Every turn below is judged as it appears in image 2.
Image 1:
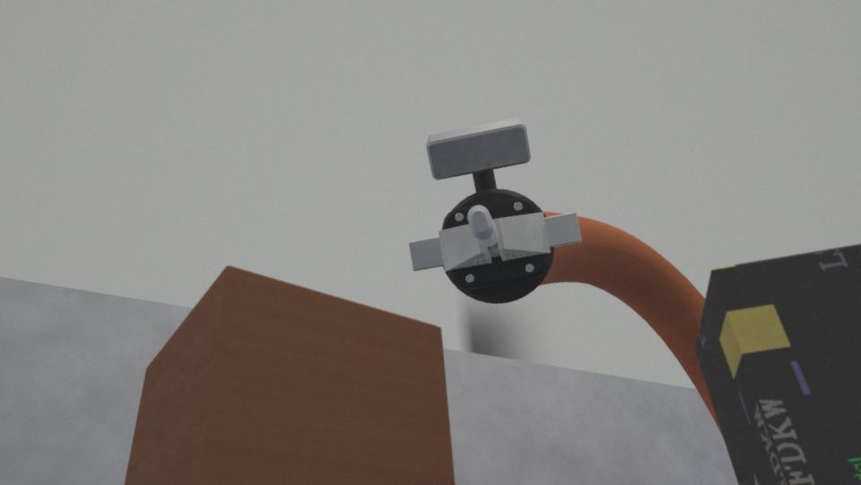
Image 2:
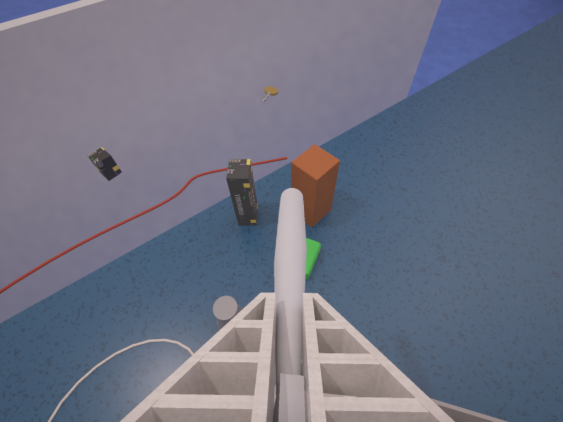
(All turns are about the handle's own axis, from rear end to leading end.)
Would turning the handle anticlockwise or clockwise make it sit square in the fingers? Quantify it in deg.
7° anticlockwise
